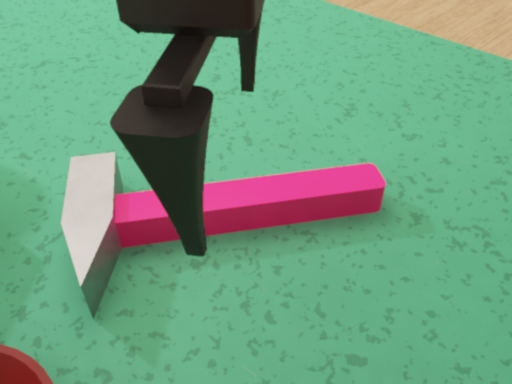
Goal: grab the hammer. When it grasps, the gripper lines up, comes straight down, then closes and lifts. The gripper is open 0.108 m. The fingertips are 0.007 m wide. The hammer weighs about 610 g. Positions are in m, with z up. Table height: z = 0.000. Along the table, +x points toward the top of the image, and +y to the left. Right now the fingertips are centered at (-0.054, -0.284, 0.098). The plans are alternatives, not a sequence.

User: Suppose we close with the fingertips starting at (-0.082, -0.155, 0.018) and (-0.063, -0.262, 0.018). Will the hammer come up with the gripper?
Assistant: No

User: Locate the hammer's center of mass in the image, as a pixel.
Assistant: (109, 214)

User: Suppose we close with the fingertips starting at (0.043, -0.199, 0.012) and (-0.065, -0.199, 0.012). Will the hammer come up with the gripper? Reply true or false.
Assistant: false
